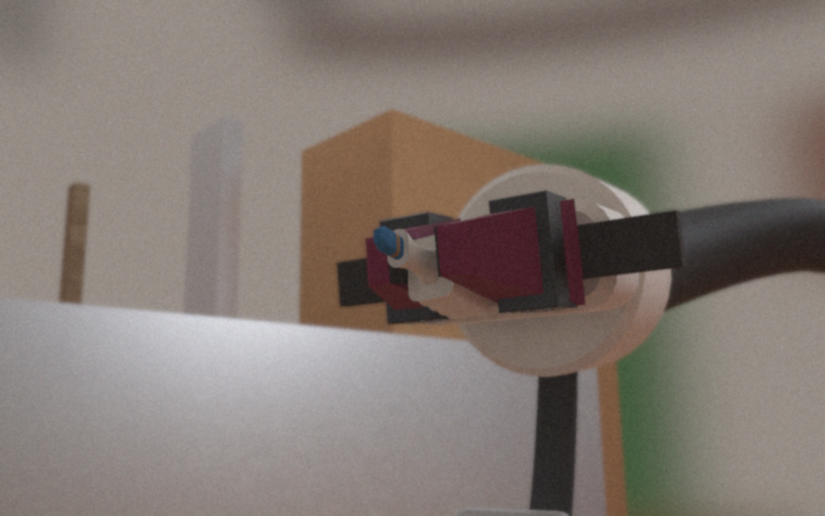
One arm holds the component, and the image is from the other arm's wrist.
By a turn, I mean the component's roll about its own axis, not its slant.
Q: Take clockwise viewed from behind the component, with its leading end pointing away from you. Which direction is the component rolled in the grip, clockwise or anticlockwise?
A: clockwise

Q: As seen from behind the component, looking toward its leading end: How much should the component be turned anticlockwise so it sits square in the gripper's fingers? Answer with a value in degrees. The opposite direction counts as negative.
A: +4

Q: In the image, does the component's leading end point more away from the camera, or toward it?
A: toward
